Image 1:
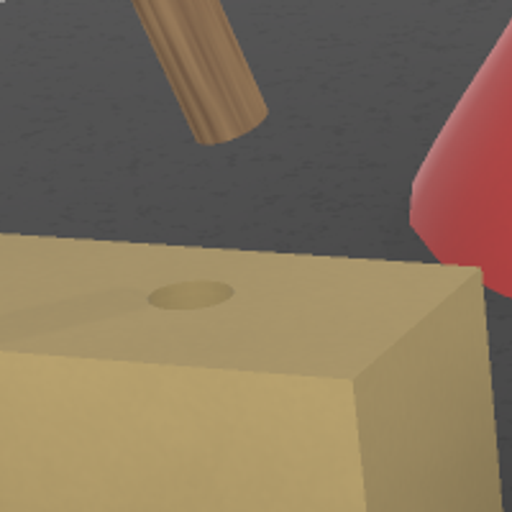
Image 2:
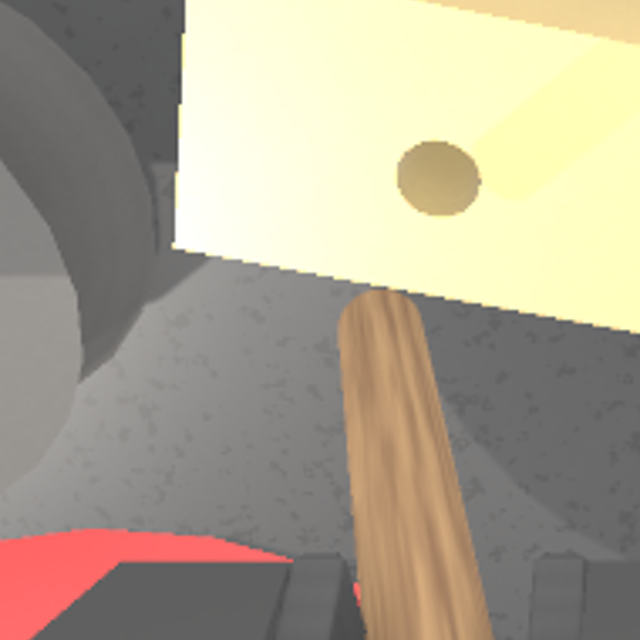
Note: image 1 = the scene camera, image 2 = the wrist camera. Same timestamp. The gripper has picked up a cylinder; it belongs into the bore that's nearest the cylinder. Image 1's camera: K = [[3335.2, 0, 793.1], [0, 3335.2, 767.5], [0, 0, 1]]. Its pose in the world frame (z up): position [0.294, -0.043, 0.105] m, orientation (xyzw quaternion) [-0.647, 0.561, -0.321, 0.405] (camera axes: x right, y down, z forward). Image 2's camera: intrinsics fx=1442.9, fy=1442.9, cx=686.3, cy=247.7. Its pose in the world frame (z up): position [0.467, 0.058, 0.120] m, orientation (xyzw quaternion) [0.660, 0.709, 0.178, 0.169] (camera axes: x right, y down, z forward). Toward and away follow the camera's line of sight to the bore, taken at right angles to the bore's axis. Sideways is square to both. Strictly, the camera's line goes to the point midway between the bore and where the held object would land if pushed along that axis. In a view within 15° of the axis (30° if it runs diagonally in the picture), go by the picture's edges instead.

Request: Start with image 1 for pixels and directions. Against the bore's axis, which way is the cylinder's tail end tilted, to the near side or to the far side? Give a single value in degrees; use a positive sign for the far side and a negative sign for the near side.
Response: -4.5
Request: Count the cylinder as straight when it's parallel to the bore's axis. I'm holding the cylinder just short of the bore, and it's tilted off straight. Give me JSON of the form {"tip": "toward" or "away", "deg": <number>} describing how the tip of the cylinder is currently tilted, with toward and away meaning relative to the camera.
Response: {"tip": "away", "deg": 4.5}
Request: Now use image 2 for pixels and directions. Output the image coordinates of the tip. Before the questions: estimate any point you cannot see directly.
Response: (380, 328)
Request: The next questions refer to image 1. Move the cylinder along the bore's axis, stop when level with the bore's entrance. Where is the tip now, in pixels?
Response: (248, 266)
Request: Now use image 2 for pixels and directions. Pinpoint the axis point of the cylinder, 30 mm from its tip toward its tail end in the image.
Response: (414, 549)
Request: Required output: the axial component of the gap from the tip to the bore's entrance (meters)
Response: 0.0109 m
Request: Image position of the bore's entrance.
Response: (438, 179)
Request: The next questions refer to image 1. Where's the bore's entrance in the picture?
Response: (191, 295)
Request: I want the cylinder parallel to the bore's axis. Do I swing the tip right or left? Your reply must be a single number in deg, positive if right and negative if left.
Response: -16.8
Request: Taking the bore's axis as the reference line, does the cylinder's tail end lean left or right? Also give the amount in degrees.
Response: left, 16.8 degrees
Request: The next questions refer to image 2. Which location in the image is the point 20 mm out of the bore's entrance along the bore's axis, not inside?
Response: (387, 320)
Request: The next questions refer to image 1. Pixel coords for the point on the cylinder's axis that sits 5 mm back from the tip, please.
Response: (204, 63)
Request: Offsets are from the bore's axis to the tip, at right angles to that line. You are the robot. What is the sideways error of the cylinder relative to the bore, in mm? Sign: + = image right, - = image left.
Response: +4.4 mm
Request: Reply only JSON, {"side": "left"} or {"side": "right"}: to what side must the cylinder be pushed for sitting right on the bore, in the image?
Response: {"side": "left"}
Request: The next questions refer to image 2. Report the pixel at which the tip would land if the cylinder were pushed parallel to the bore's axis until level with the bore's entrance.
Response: (407, 252)
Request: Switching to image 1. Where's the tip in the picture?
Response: (231, 124)
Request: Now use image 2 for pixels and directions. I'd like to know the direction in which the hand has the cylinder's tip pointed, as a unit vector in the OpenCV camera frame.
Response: [-0.25, -0.32, 0.91]
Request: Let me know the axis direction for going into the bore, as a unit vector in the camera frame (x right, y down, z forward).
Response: [0.01, -0.48, 0.88]
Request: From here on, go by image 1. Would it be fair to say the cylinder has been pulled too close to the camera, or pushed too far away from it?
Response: pushed
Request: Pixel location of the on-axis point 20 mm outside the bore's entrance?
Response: (155, 24)
